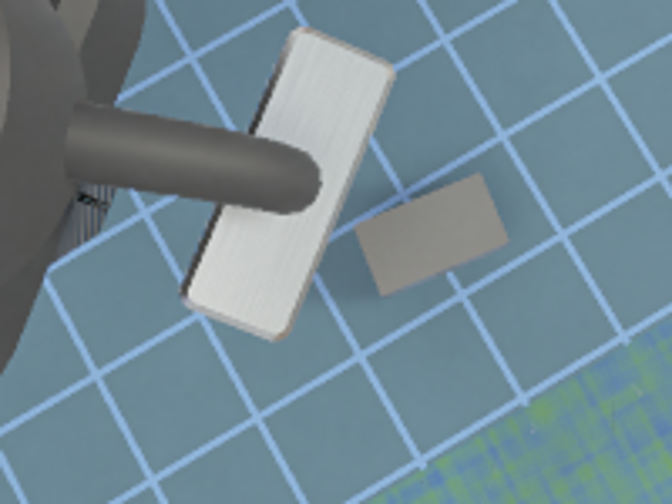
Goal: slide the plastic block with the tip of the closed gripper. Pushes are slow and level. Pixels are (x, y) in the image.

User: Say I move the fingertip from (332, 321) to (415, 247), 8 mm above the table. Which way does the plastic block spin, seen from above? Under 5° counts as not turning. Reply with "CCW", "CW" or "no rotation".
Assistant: no rotation
